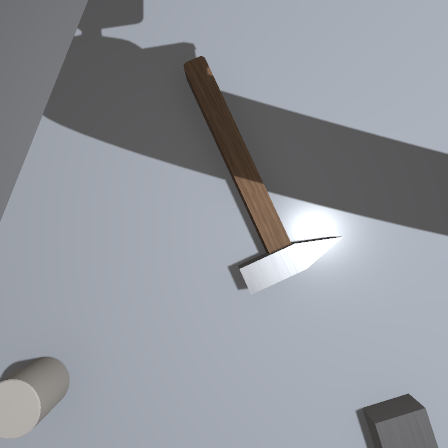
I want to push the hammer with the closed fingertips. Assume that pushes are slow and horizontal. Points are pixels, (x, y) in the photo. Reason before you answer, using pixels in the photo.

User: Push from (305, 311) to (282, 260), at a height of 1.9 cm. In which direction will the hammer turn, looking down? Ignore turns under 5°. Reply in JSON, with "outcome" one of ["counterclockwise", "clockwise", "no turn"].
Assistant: Center of mass: (275, 249)
Looking along the push, its line passes 0.1 cm left of the center of mass.
That leaves almost no lever to turn it.
Answer: {"outcome": "no turn"}
